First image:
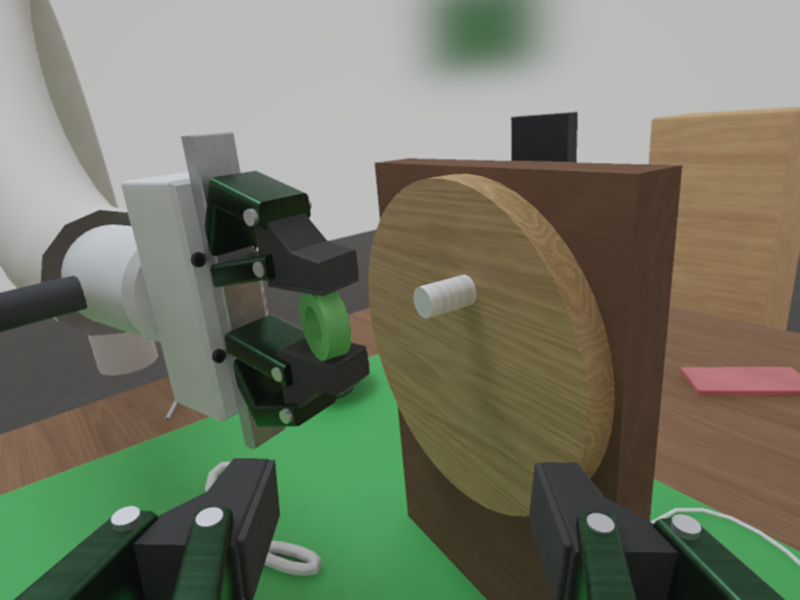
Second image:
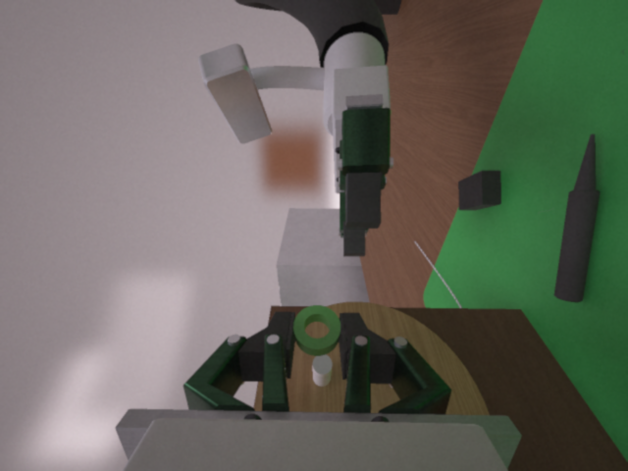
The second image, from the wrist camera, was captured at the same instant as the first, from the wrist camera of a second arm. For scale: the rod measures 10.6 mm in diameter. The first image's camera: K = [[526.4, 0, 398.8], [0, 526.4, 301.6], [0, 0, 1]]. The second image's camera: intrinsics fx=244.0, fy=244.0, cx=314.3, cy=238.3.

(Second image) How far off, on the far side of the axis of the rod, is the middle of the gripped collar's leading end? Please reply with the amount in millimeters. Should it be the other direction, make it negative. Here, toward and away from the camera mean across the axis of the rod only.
1.2
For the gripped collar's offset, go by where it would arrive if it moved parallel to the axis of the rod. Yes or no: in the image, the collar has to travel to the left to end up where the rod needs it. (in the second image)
No
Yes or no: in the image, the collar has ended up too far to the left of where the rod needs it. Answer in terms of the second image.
Yes
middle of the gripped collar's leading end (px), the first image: (335,319)
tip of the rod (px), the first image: (422,302)
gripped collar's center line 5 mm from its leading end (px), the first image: (319,324)
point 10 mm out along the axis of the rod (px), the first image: (396,310)
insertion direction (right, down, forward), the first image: [0.85, -0.24, 0.47]
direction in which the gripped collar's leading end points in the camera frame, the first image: [0.85, -0.24, 0.47]
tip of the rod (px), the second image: (322,363)
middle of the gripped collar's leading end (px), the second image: (317,333)
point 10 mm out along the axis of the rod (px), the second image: (322,356)
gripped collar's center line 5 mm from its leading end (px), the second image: (317,327)
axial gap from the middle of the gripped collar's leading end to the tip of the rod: 31.7 mm
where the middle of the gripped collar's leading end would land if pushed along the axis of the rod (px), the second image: (316,361)
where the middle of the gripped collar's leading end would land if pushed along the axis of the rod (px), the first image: (424,294)
